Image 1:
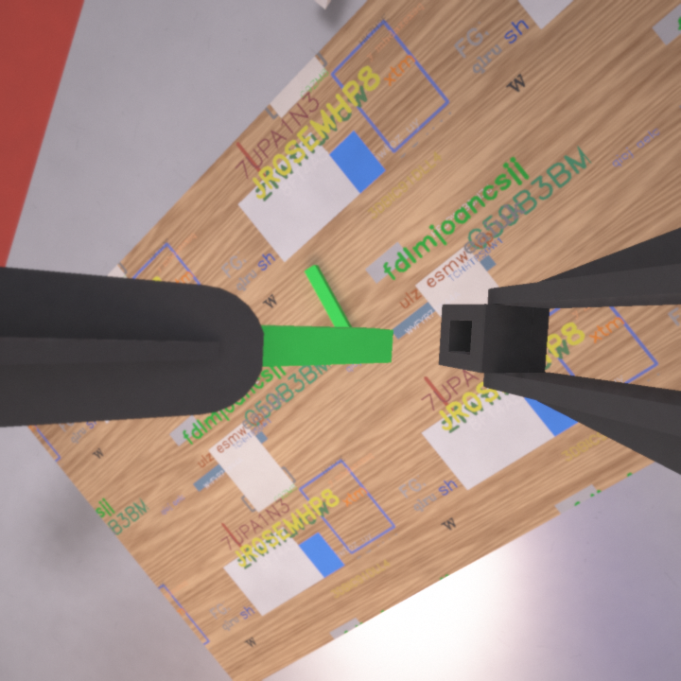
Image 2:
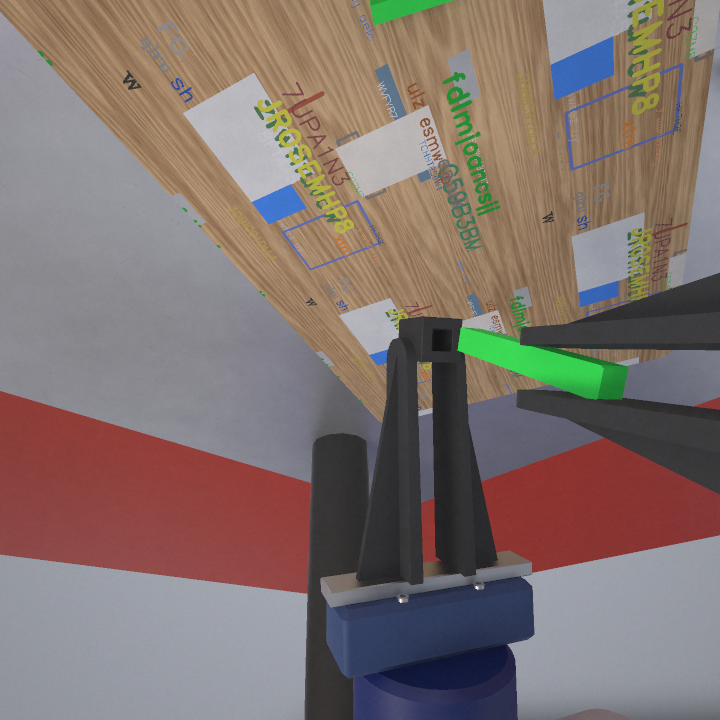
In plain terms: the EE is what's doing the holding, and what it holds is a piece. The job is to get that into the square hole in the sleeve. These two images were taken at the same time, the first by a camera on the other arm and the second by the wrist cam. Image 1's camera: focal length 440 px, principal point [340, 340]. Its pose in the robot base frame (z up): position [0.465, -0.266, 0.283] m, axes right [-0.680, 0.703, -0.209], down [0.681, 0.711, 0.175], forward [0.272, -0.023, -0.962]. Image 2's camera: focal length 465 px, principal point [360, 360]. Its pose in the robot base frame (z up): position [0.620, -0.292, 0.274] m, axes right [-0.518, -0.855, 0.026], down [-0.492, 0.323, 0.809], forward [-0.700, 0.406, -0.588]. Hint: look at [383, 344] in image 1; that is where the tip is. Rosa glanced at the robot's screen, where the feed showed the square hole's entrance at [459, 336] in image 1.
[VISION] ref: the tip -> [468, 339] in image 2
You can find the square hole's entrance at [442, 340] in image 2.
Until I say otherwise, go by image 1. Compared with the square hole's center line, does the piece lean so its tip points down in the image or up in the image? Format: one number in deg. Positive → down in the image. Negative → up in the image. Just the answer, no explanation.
-1
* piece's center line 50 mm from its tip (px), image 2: [570, 371]
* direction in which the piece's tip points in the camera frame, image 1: [0.82, 0.00, 0.57]
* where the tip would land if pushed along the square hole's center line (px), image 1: [459, 346]
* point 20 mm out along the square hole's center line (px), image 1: [398, 334]
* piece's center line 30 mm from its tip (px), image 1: [277, 345]
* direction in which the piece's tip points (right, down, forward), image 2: [-0.30, -0.20, 0.93]
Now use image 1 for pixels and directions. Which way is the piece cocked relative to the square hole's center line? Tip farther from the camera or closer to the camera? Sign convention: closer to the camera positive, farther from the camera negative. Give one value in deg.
-10
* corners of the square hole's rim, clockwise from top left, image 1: [450, 319], [471, 320], [469, 354], [448, 351]
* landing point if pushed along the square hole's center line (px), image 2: [436, 340]
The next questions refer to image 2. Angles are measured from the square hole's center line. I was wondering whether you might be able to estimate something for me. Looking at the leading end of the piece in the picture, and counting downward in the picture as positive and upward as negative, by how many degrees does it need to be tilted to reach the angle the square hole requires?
+10°
